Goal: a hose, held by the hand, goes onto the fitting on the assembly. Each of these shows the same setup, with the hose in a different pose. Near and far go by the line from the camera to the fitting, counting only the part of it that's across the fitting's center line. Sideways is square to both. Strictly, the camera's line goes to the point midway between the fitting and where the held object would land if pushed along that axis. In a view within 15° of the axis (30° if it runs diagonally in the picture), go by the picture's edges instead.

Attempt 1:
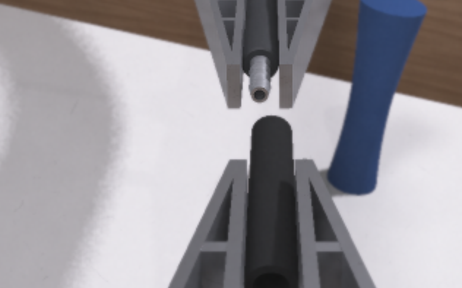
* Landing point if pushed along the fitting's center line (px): [271, 87]

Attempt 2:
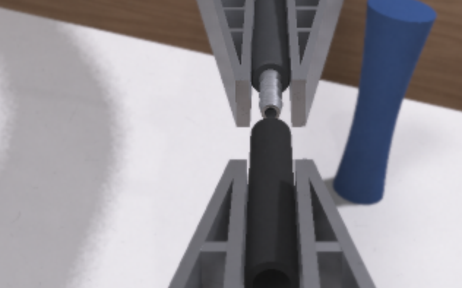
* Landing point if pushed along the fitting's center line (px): [270, 113]

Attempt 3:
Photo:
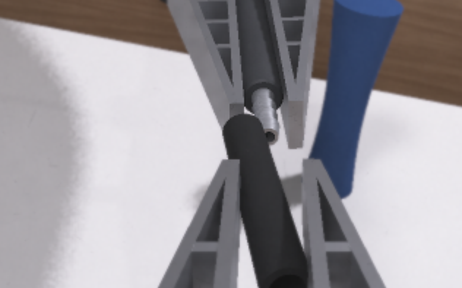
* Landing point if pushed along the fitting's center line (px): [242, 128]

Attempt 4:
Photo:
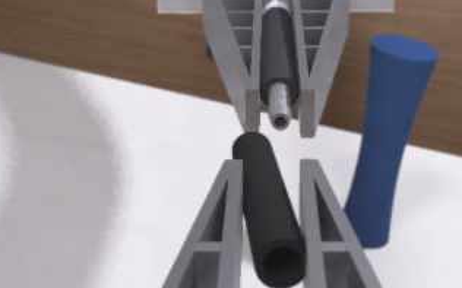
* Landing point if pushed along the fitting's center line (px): [252, 127]

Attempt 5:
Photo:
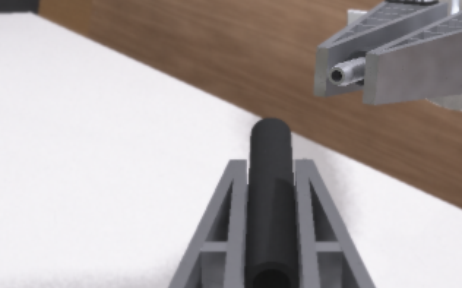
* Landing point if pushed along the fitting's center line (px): [316, 116]

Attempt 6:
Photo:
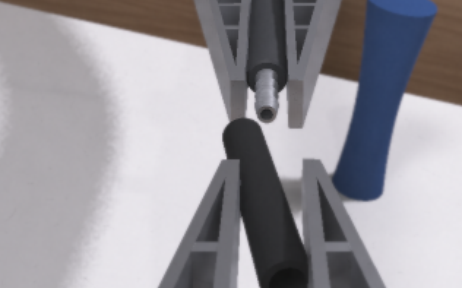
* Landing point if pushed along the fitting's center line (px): [242, 124]

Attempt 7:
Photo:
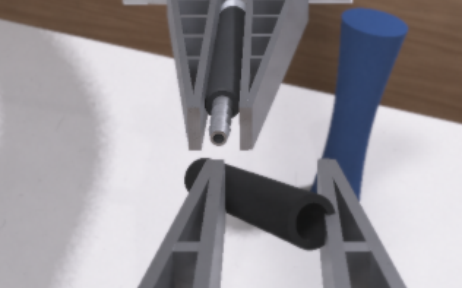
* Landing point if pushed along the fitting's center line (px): [211, 121]

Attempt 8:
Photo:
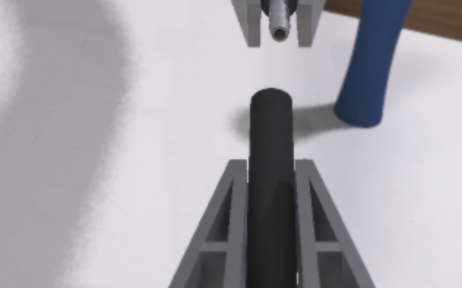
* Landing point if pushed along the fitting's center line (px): [271, 31]
